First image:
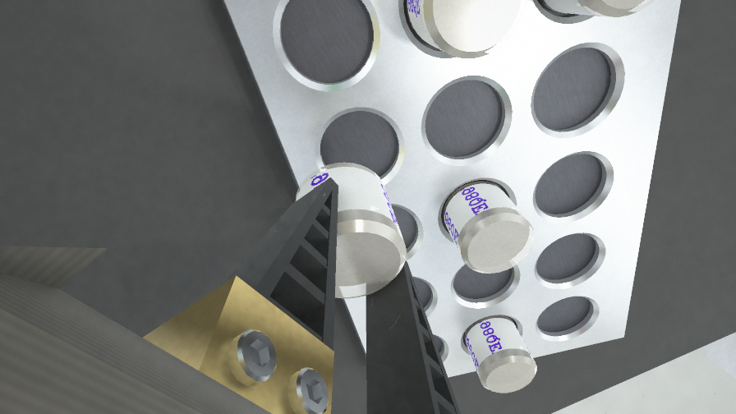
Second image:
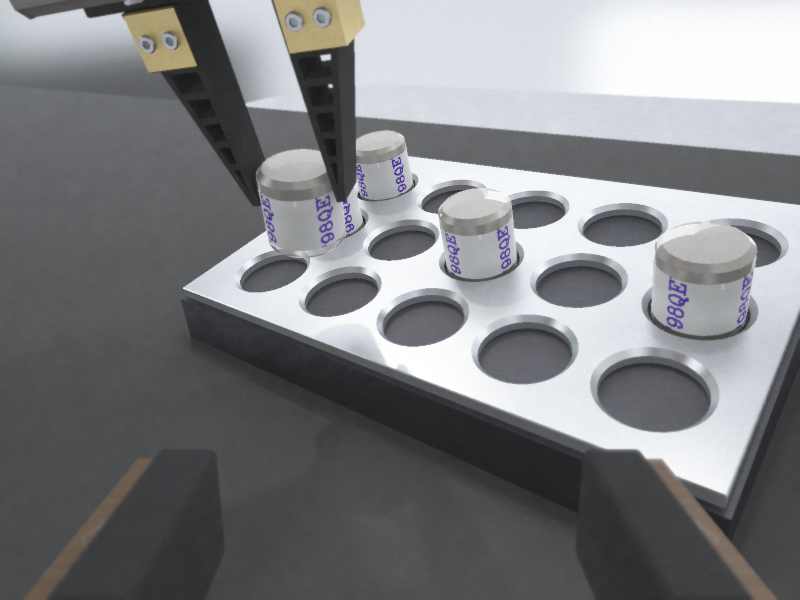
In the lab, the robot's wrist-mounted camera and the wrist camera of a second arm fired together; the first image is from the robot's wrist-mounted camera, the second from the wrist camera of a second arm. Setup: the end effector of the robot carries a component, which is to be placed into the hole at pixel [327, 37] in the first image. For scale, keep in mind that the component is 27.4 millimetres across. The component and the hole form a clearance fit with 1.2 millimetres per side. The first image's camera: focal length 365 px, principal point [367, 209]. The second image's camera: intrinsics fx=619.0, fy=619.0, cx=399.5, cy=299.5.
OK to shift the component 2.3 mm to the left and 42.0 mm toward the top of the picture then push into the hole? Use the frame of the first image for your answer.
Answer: No. Tilt the component's tail end 5° to the left and 8° toward the top of the picture, pivoting on its leading end. Then make that move, and slide it straight in.
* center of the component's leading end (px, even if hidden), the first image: [340, 197]
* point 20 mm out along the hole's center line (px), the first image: [325, 44]
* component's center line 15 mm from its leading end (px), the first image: [346, 230]
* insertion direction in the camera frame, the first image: [-0.08, -0.51, 0.86]
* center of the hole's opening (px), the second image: [272, 269]
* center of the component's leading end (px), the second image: [307, 239]
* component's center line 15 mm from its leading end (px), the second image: [302, 202]
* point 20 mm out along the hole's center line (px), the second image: [257, 229]
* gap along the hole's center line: 28.5 mm
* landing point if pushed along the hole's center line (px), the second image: [328, 302]
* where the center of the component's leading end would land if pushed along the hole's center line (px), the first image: [339, 161]
